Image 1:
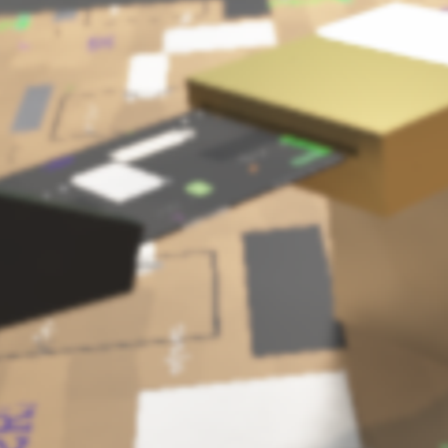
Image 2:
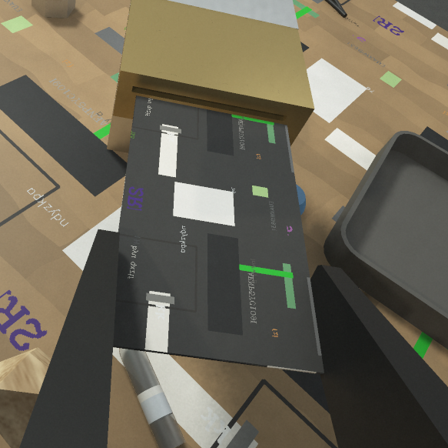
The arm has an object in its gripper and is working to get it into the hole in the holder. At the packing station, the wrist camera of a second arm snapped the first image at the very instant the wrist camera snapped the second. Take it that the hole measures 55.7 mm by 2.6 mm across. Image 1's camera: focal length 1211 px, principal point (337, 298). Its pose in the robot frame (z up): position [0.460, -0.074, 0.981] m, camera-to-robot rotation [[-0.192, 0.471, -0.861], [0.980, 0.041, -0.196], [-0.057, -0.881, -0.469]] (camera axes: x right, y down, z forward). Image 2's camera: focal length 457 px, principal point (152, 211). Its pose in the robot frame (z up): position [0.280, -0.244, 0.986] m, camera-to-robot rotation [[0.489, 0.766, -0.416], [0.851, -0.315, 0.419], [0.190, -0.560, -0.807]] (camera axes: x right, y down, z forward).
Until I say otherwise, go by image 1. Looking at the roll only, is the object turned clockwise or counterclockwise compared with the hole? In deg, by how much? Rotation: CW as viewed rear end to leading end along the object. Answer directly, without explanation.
0°
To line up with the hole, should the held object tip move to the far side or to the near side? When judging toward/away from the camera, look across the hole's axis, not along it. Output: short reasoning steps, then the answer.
Image 1: leading end at (266, 133), hole at (274, 128)
Image 2: leading end at (212, 111), hole at (210, 104)
Let g be the gap along the axis, d the offset away from image 1's camera, and s the offset downward in image 1
s ≈ 0.3 mm
In image 1 it looks 2.2 mm out along the axis: 0.78 g + 0.62 d = 2.2
In image 2 it looks 0.7 mm across the axis (right is positive): -0.99 d + 0.14 s = 0.7
Solving: g = 3.3 mm, d = -0.7 mm
So: far side
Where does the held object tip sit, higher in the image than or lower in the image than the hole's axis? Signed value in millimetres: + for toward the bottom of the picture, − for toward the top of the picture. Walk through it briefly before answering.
Leading end at (266, 133), hole at (274, 128)
Gap along the axis ≈ 3.4 mm
Pushed straight in, it lands at (276, 129)
Its miss has a component of 1.2 px toward the bottom of the picture
Scale that way ≈ 4.23 px/mm
Offset = 1.2 / 4.23 = 0.3 mm
So: 0.3
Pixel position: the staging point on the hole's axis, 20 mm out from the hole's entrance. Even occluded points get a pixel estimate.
(210, 153)
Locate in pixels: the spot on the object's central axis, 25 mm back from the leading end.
(183, 164)
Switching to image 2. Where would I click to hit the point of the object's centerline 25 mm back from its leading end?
(213, 165)
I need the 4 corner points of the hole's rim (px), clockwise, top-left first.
(132, 86), (287, 116), (284, 121), (131, 91)
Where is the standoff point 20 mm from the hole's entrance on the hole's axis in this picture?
(211, 146)
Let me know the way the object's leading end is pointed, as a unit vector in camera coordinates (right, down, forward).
[0.07, -0.81, 0.58]
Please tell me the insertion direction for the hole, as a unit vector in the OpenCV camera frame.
[0.06, -0.81, 0.58]
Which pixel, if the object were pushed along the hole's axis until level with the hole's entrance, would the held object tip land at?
(212, 104)
